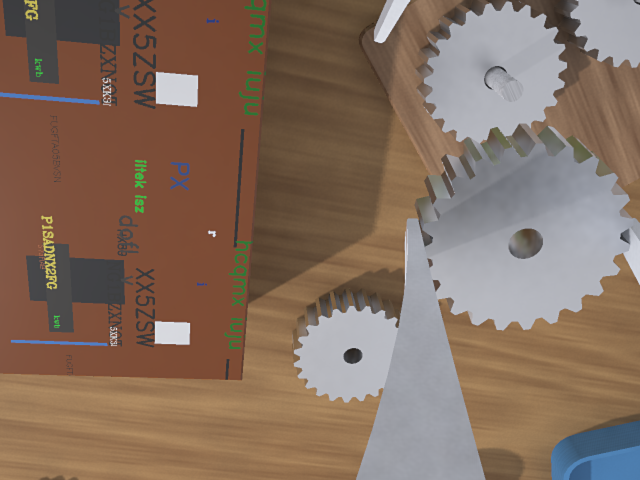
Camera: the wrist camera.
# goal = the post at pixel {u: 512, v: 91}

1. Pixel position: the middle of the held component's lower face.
[510, 218]
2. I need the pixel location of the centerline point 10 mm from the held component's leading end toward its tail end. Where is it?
[523, 239]
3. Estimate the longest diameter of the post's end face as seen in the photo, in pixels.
23
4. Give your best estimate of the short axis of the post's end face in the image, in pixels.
19
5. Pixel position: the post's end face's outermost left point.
[502, 91]
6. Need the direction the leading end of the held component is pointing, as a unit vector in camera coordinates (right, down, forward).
[-0.01, -0.47, 0.88]
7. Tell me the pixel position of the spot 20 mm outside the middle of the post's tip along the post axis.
[539, 112]
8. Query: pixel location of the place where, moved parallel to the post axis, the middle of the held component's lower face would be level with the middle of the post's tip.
[449, 141]
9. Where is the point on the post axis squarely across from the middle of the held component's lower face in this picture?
[595, 155]
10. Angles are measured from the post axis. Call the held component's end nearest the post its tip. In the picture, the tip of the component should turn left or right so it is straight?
left
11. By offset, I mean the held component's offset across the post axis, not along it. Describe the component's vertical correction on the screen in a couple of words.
Move it up
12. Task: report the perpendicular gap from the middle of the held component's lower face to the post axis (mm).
22.0
